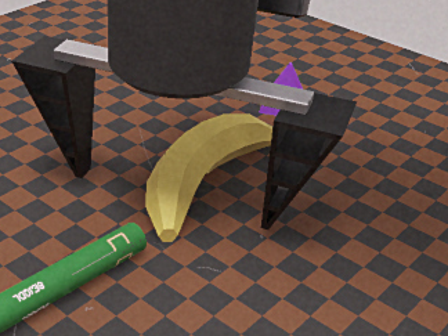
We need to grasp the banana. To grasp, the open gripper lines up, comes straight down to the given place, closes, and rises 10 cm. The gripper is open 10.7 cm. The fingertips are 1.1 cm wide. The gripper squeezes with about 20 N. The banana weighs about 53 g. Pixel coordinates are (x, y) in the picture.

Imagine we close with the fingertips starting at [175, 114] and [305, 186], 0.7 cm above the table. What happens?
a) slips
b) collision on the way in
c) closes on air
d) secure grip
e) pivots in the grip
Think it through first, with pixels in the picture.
Way in: clear.
The fingers overlap it by 1.8 cm from their tips.
Width at the pads: 2.9 cm
Once gripped, the pads press on it about 10° from head-on.
Weight: about 53 g
Center of mass: [201, 160], 3.3 cm horizontally from the middle of where it's gripped
The pads can hold that.
Answer: d
